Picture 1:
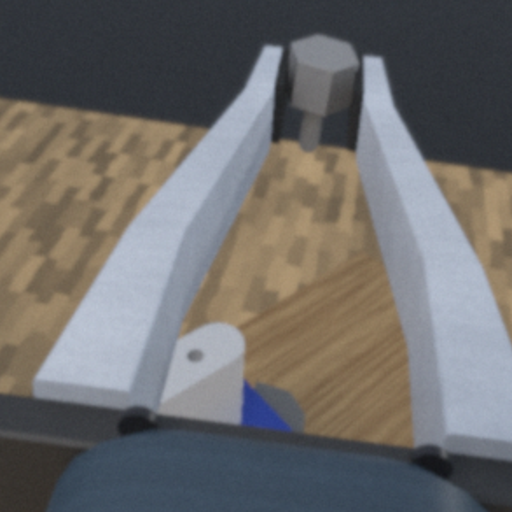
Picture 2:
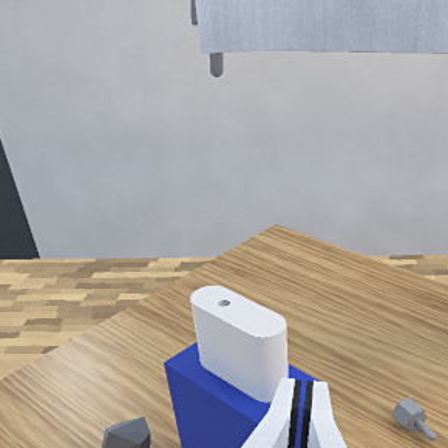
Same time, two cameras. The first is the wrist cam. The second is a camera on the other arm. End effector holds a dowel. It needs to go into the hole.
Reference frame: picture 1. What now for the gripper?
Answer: Tilt the dowel's tail end 4° left and 5° farther from the camera, pivoting on its tip. Move the dowel 29 mm left and 7 mm farther from the camera. Then slide it straight in.
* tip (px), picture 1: [307, 150]
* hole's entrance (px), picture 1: [195, 355]
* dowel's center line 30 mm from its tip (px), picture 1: [324, 53]
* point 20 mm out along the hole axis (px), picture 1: [196, 306]
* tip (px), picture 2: [216, 77]
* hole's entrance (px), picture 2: [224, 303]
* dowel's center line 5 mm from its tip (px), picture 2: [216, 62]
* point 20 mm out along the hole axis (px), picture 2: [219, 262]
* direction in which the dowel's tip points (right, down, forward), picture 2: [-0.03, 0.82, 0.58]
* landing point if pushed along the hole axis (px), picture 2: [235, 267]
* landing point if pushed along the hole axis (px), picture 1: [288, 377]
